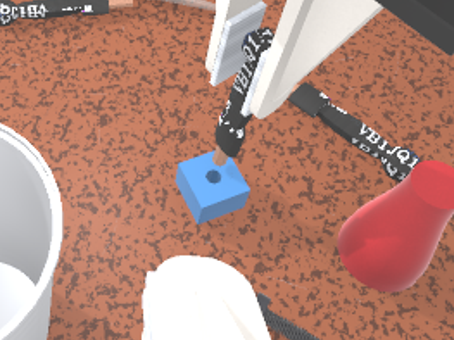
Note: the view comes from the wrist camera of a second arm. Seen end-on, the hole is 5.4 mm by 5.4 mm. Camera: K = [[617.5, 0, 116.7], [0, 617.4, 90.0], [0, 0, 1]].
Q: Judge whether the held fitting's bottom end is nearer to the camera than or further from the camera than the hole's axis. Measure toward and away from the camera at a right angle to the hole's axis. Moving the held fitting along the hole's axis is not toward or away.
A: Further
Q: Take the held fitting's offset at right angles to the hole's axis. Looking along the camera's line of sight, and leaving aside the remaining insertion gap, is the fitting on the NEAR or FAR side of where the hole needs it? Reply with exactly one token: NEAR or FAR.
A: FAR
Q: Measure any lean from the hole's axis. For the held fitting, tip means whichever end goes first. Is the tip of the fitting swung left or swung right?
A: It's swung left.
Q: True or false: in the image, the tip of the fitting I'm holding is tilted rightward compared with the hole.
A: False
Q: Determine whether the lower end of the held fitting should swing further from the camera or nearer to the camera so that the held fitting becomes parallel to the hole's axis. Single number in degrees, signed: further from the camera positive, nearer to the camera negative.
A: +1
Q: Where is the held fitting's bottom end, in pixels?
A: (219, 160)
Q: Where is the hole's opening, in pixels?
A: (213, 176)
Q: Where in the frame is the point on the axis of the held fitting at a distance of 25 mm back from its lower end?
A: (234, 122)
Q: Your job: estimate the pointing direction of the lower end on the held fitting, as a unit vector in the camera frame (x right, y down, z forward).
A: [-0.07, 0.60, 0.80]
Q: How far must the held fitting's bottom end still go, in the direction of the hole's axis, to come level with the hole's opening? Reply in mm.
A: 2.7 mm
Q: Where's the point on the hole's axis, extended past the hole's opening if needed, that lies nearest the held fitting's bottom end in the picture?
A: (214, 172)
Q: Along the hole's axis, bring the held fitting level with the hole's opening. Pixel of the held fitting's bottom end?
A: (218, 163)
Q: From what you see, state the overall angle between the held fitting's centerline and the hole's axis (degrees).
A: 4
